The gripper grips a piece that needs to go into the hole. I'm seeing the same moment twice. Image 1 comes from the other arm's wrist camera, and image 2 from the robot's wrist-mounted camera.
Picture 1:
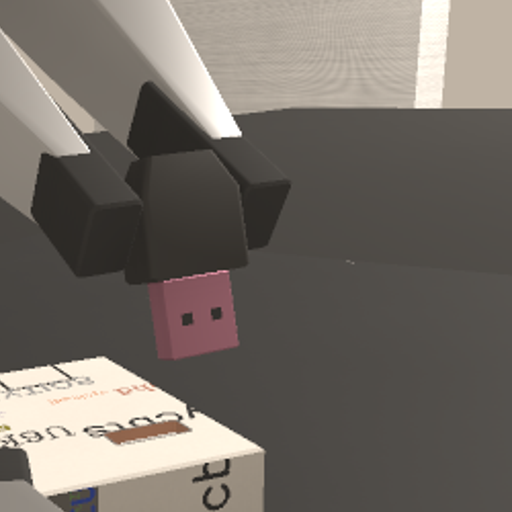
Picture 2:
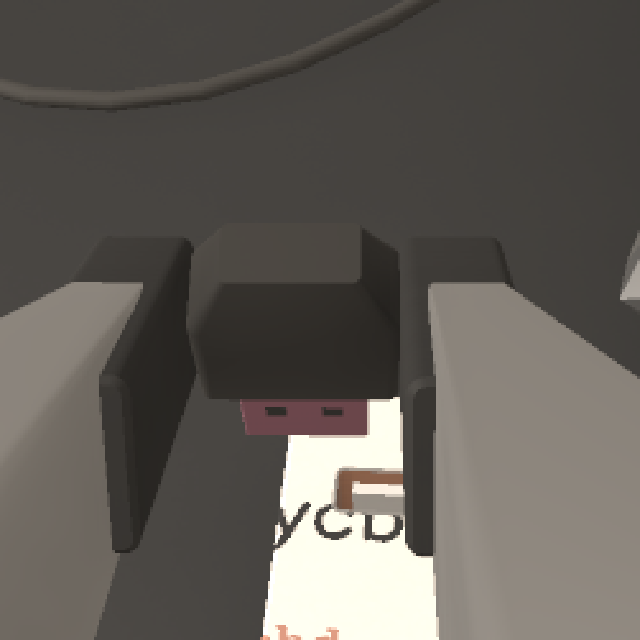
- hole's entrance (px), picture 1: [147, 432]
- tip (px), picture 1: [198, 353]
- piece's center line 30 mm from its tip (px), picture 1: [171, 157]
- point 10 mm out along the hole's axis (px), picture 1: [146, 370]
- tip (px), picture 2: [307, 416]
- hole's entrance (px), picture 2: [397, 492]
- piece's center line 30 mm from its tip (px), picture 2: [289, 254]
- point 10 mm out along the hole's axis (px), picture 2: [397, 433]
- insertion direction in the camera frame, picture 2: [0.00, 0.78, 0.63]
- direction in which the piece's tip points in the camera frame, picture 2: [-0.01, 0.61, 0.80]
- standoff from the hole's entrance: 11.5 mm
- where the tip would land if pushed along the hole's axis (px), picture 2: [313, 485]
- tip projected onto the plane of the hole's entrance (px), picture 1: [198, 423]
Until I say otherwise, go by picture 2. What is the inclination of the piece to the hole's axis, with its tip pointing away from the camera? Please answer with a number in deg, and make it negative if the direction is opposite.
14
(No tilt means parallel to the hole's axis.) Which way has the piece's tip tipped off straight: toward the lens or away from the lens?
Away from the lens, by 14°.
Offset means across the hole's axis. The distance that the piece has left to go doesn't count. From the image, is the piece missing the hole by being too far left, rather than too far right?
Yes
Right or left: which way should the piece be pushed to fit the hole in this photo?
It should be pushed to the right.
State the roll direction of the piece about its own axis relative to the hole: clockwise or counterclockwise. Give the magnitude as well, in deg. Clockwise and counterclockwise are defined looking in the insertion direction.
counterclockwise, 4°
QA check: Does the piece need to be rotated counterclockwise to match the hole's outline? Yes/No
No
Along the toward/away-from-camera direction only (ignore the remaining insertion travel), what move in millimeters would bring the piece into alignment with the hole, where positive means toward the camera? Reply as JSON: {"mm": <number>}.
{"mm": 1.4}
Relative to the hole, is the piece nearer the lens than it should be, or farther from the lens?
Farther
